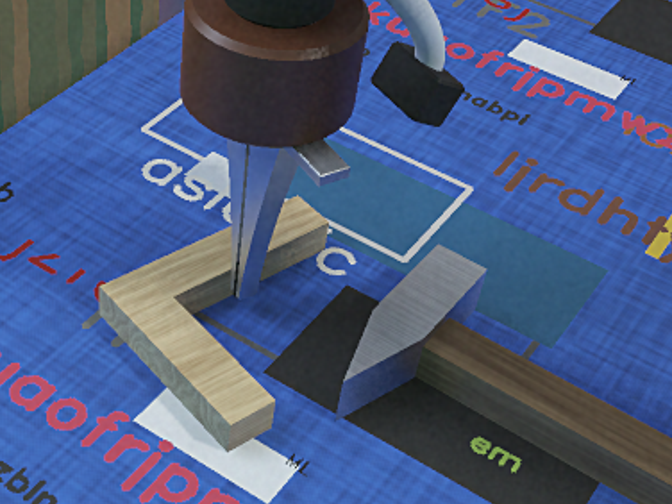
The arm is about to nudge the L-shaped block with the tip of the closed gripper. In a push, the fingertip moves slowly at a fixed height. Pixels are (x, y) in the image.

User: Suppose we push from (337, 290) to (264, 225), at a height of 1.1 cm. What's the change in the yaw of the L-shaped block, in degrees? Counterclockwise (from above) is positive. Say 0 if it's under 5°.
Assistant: 18
